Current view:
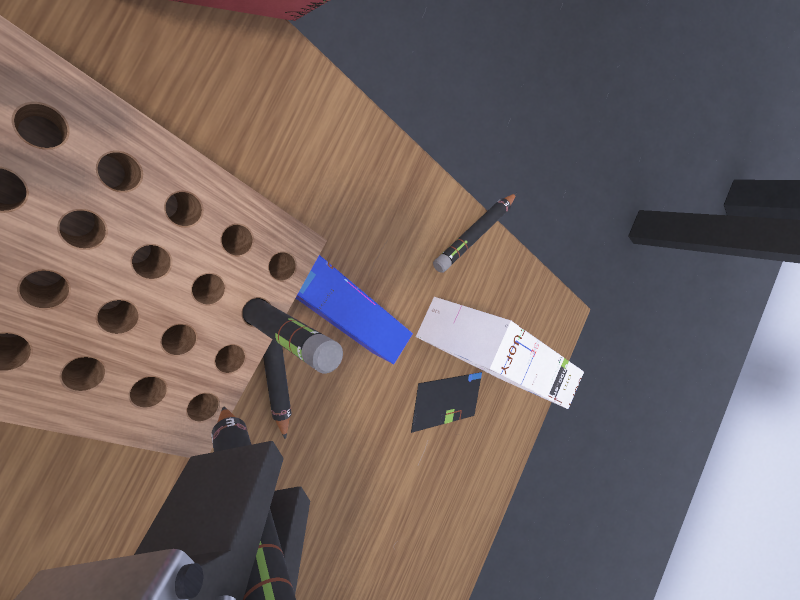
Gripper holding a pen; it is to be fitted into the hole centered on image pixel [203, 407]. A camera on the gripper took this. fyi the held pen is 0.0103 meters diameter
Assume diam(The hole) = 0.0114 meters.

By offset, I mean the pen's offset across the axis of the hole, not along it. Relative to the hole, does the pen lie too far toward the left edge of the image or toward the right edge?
It lies too far toward the right edge.
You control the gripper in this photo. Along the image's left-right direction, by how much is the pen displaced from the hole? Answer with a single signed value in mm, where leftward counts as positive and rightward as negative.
-1.5 mm
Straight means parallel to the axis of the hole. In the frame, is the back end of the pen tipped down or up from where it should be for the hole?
down
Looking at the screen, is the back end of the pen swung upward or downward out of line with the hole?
downward
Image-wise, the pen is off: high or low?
High
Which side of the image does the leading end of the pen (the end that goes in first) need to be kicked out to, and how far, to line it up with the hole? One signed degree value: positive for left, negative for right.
12°
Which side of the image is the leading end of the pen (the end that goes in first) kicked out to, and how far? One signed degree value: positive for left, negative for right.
-12°
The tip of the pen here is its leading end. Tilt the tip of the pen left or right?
Left
